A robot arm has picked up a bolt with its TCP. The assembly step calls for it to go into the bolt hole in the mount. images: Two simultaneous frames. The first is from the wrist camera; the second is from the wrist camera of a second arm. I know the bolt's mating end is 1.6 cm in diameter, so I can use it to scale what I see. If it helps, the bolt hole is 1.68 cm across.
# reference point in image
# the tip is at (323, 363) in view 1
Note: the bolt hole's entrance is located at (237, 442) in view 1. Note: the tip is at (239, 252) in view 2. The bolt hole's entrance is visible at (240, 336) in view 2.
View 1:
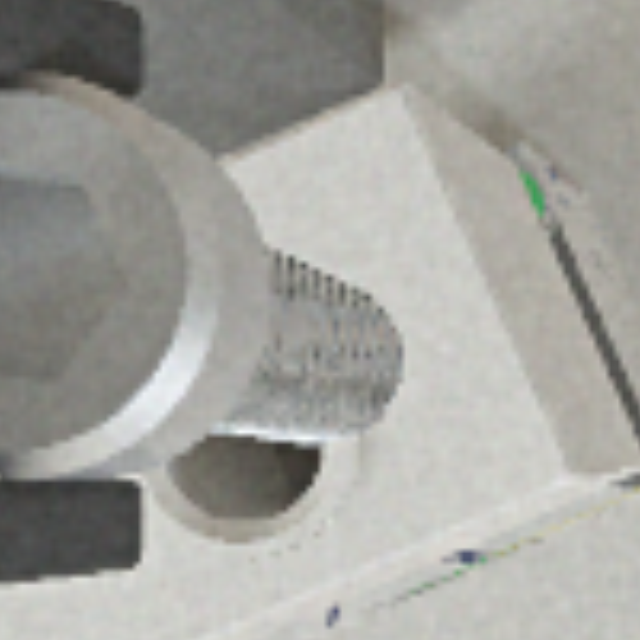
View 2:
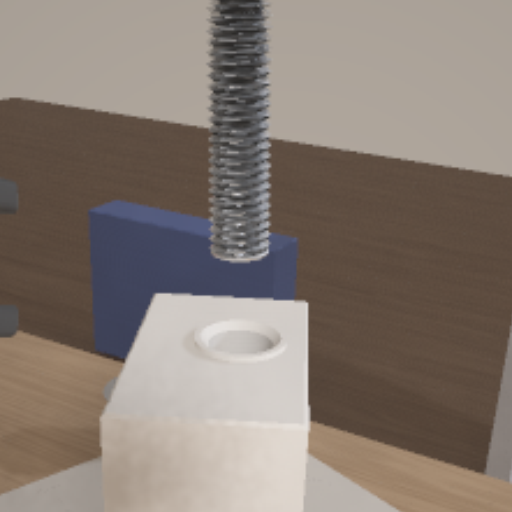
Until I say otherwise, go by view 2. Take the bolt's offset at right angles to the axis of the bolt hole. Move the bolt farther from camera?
No
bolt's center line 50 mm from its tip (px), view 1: (174, 320)
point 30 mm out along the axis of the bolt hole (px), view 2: (244, 223)
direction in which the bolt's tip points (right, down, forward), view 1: [-0.01, 0.00, 1.00]
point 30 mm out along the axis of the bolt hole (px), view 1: (151, 443)
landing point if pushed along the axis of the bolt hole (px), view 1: (361, 368)
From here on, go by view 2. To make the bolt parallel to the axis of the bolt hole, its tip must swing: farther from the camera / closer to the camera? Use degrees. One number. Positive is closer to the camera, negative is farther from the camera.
-1.1
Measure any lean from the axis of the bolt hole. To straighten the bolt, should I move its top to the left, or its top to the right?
Top to the right
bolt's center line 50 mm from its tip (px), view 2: (239, 53)
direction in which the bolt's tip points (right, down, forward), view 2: [-0.02, 0.92, 0.40]
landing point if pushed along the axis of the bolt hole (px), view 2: (238, 313)
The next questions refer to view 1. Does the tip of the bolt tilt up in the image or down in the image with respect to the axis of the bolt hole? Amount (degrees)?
down, 2.1 degrees
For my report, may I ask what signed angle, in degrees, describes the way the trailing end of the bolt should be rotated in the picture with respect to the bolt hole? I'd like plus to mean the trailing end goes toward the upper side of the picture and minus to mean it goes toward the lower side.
-2.1°
